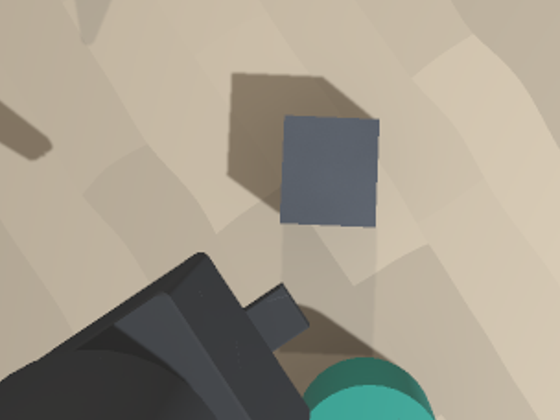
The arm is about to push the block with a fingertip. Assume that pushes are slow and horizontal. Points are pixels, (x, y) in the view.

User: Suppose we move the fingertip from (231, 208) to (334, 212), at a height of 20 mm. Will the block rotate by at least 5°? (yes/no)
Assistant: yes
